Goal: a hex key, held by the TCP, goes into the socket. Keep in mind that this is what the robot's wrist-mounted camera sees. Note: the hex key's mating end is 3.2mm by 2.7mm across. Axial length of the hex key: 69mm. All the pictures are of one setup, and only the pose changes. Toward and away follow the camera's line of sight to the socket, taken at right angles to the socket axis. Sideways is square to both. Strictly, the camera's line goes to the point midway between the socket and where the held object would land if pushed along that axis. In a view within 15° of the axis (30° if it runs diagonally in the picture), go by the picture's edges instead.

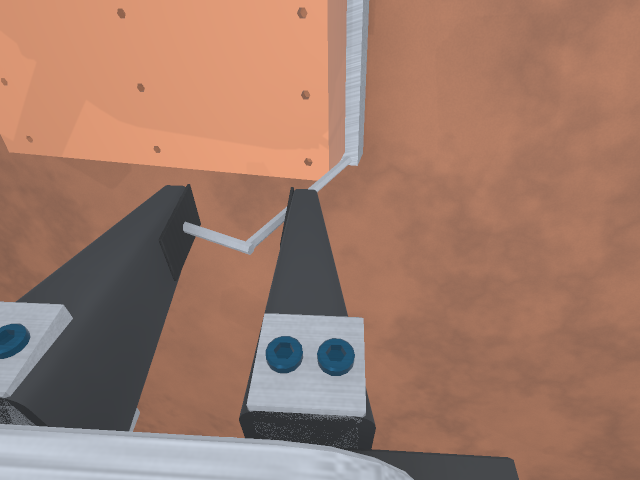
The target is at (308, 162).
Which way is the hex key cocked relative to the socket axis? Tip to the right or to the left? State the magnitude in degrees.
Right, 12°
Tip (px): (348, 159)

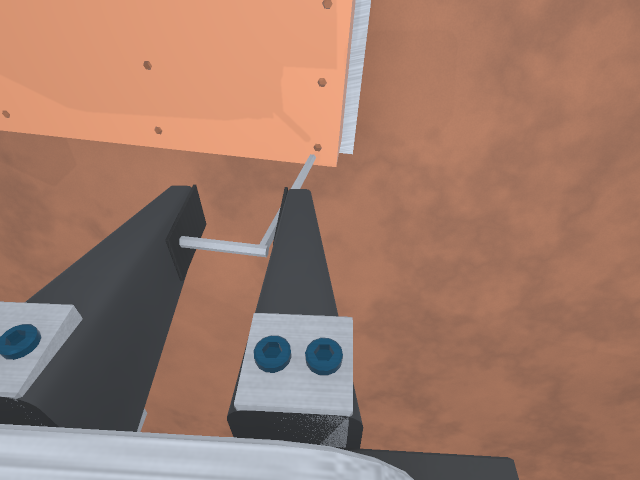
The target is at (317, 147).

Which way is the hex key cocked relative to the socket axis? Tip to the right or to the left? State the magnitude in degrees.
Right, 4°
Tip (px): (312, 157)

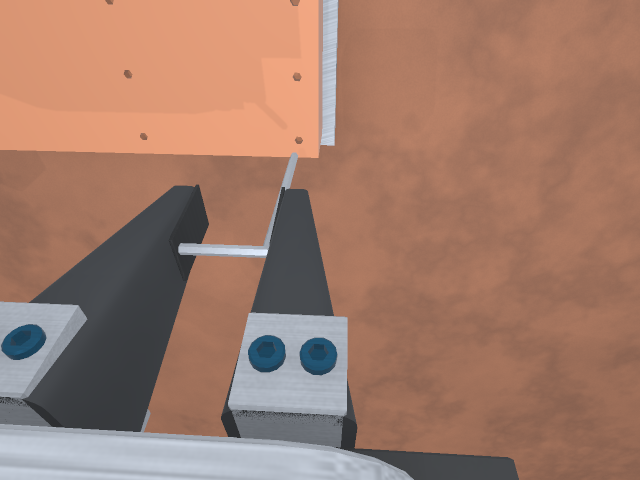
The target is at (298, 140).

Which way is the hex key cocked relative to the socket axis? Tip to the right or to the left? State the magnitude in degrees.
0°
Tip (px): (294, 155)

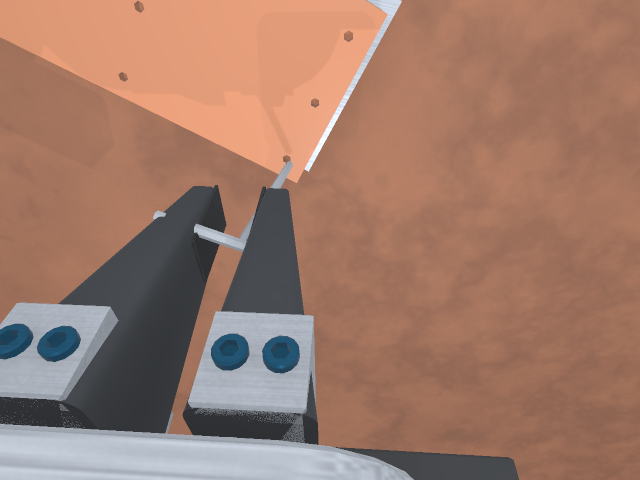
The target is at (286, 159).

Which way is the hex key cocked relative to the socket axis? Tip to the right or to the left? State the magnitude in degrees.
Right, 5°
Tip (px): (289, 164)

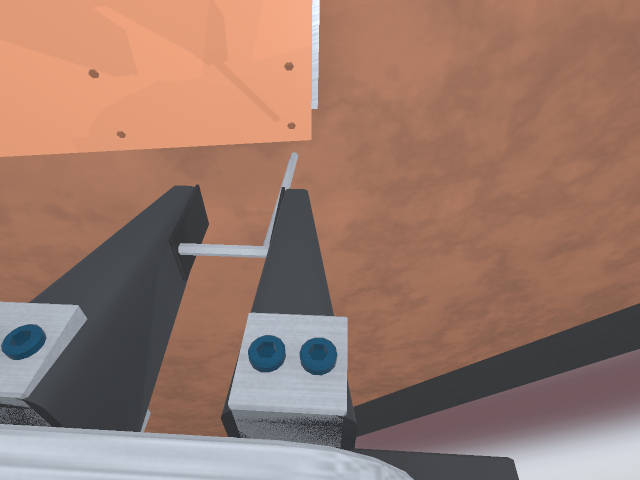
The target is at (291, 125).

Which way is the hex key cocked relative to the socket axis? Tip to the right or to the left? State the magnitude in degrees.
Right, 9°
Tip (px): (294, 155)
